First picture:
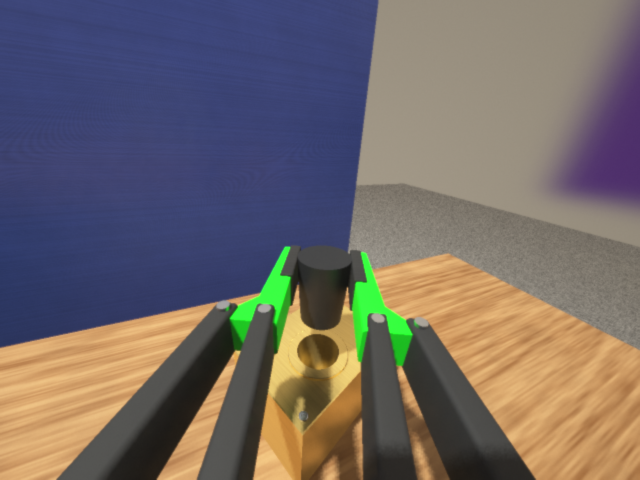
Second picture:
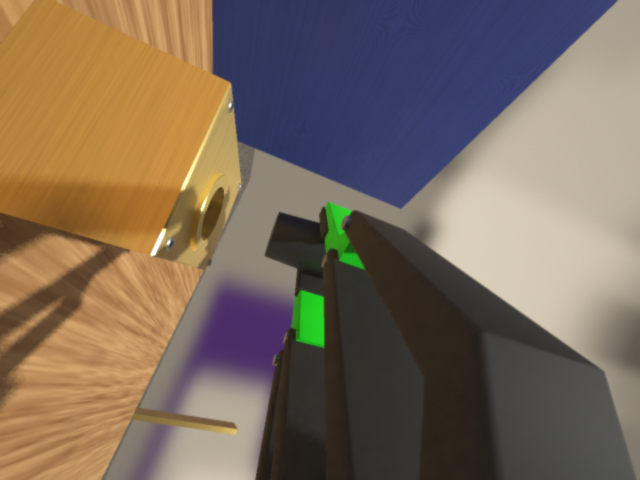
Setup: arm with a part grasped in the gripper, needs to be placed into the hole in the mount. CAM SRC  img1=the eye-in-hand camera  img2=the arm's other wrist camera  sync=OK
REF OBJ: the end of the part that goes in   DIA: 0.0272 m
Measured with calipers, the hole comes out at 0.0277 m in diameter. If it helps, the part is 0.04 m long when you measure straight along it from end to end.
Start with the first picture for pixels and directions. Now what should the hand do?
It's lined up and straight, so guide it straight in.
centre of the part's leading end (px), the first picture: (320, 315)
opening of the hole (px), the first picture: (318, 350)
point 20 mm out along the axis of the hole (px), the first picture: (319, 327)
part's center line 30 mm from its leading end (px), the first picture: (323, 272)
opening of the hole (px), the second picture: (213, 213)
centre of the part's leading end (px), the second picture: (271, 234)
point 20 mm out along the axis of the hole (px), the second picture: (253, 227)
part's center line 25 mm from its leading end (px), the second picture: (316, 248)
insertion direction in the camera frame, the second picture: [-0.92, -0.32, -0.21]
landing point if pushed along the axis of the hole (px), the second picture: (213, 214)
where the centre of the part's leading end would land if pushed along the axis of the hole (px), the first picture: (318, 350)
